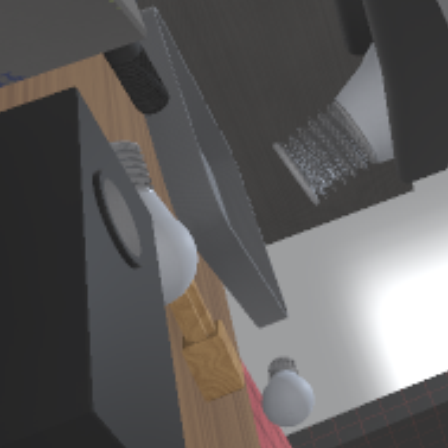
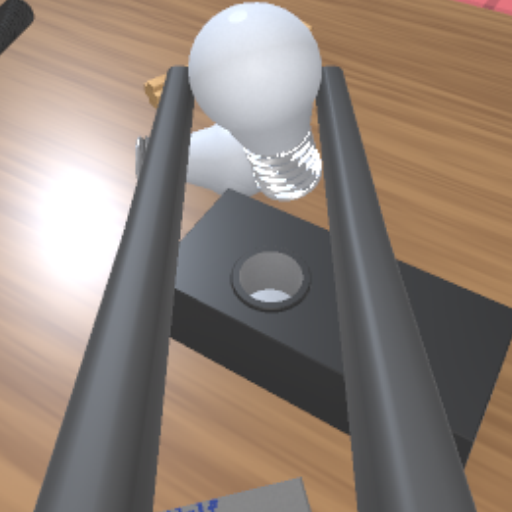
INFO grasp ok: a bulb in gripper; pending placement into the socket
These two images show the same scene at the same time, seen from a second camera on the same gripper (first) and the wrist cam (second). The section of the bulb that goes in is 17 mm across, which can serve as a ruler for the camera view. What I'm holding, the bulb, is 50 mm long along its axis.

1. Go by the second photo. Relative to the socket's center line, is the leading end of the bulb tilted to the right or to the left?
right

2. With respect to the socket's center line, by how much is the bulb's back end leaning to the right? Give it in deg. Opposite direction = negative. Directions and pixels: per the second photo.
-14

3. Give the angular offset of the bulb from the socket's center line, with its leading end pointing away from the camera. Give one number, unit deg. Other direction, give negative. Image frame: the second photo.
5

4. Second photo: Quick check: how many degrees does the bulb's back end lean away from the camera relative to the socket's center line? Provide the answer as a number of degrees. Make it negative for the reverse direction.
-5
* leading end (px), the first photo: [293, 175]
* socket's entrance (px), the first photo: [123, 218]
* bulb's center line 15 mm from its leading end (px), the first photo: [349, 136]
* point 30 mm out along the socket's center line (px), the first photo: [255, 169]
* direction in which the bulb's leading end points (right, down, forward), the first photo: [-0.81, 0.58, -0.09]
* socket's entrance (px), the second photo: [270, 275]
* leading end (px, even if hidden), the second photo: [289, 176]
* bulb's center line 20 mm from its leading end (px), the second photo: [271, 119]
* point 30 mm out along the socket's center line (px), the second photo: [272, 198]
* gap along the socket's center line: 37 mm
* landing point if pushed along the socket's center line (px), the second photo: [286, 275]
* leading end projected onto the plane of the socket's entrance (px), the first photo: [128, 236]

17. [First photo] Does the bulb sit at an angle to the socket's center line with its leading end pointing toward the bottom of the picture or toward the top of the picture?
down

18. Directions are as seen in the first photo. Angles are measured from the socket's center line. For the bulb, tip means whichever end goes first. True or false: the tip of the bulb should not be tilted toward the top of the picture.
False
